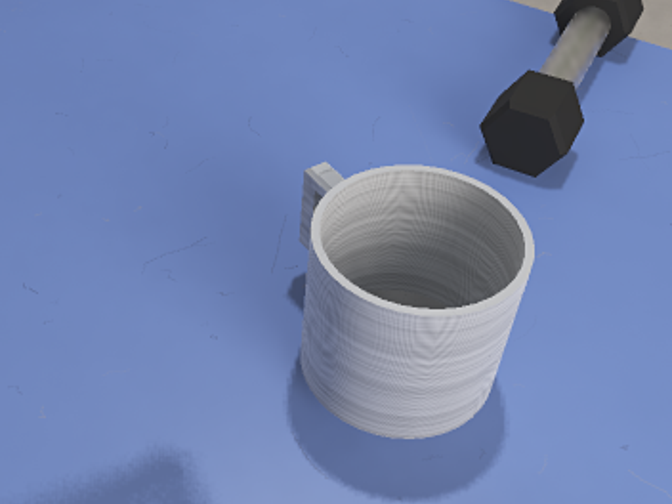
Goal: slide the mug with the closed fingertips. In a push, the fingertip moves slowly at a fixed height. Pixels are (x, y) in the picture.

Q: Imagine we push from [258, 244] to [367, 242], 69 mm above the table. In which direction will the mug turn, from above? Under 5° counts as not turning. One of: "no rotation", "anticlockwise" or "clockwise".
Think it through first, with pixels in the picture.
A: In the picture, it goes mostly right.
The center of mass is at [397, 304]. Projected to the push's height, it's at [409, 241].
The push's line passes through the center of mass.
Pushing right, through the center of mass, slides it with almost no turn.
Answer: no rotation
